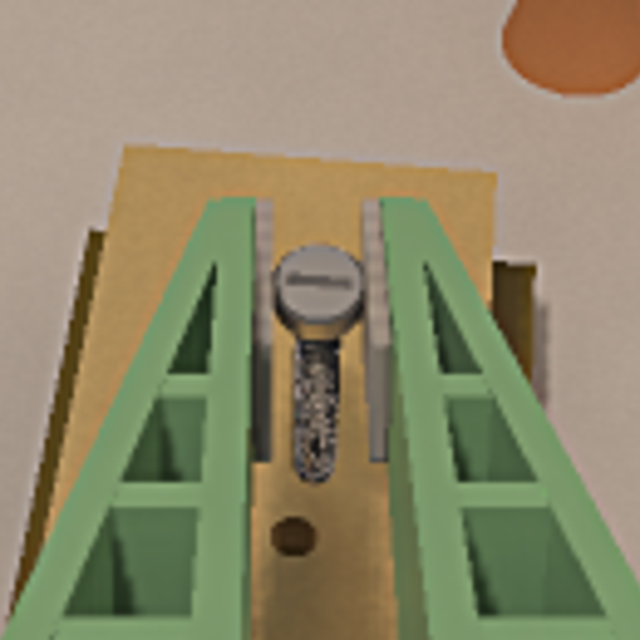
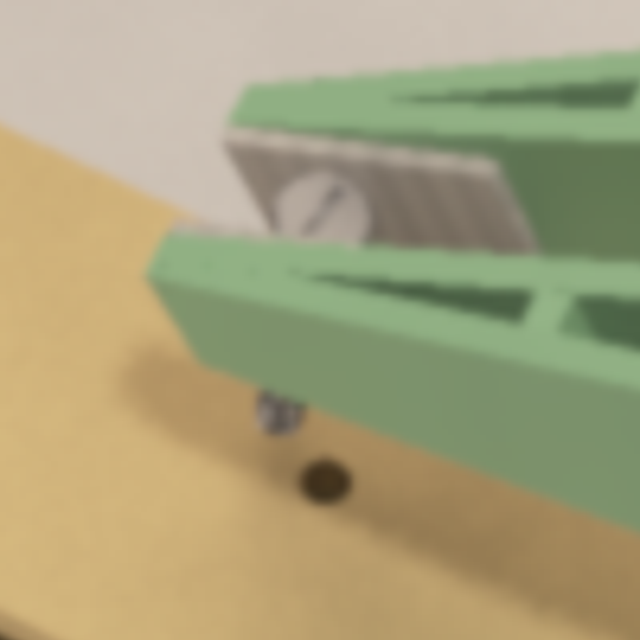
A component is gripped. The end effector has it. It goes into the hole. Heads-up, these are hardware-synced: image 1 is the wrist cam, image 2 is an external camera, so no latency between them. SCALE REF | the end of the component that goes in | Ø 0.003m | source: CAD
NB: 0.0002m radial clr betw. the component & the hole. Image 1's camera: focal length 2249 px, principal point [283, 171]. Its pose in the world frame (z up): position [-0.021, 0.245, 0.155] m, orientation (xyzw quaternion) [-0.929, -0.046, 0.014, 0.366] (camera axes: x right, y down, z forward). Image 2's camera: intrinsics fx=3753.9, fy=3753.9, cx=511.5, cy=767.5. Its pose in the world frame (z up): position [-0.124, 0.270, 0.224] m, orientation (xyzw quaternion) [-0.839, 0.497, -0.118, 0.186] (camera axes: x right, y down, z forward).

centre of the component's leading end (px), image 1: [314, 466]
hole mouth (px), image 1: [293, 536]
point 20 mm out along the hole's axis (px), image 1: [297, 356]
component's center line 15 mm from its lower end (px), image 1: [317, 360]
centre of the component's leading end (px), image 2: [278, 416]
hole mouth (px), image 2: [325, 482]
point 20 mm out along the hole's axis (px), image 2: [314, 305]
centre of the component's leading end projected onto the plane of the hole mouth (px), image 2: [280, 443]
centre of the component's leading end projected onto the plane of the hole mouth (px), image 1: [313, 493]
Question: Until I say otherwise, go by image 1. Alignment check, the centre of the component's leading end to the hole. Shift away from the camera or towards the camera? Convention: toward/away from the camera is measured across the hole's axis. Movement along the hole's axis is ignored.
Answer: towards
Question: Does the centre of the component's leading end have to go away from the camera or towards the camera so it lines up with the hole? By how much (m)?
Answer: 0.004 m towards
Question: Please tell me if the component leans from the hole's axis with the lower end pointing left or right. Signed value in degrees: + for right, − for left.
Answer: 0
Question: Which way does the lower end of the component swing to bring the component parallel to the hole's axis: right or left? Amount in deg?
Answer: 0°
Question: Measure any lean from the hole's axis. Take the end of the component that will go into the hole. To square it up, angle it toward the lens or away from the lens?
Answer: Toward the lens
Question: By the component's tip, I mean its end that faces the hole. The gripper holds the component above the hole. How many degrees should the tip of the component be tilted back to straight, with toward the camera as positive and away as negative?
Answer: +9°
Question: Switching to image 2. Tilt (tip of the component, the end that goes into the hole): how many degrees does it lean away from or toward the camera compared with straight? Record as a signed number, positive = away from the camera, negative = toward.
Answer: 5°
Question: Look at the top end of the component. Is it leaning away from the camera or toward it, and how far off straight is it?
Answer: Toward the camera, 5 degrees
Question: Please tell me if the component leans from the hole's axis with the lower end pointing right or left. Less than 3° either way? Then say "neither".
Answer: left
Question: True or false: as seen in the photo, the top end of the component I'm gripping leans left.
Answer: False
